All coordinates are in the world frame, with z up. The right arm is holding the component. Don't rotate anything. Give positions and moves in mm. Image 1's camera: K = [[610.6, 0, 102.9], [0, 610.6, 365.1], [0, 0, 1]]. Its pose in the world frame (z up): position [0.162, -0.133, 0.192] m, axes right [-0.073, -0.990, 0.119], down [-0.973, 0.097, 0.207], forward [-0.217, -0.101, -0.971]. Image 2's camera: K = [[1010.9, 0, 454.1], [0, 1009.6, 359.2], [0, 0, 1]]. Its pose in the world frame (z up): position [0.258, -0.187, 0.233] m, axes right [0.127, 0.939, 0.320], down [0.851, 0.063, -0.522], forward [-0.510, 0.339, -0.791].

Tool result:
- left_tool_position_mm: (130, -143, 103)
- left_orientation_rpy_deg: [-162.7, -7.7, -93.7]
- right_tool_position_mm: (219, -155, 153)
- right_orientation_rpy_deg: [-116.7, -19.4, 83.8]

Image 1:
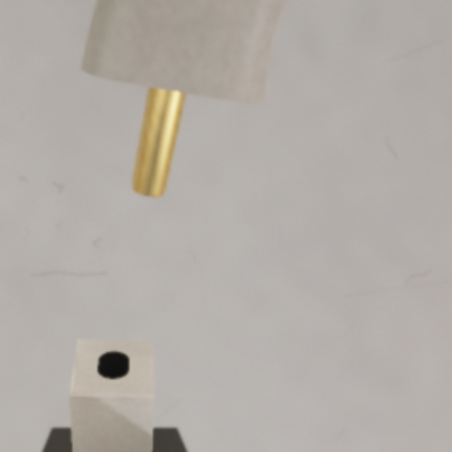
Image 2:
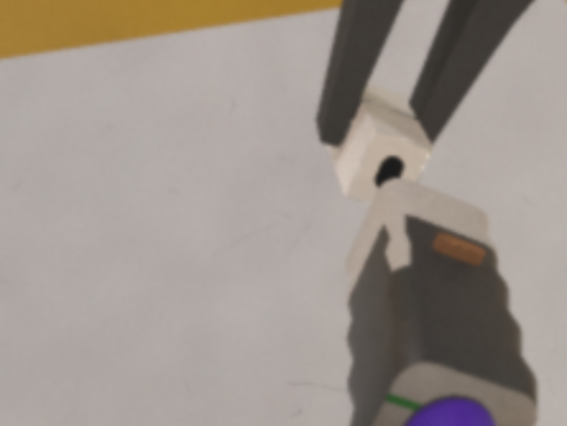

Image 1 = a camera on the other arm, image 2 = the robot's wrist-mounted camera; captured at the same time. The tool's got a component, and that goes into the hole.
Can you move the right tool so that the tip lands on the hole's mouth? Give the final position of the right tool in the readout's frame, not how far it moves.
(197, -152, 138)
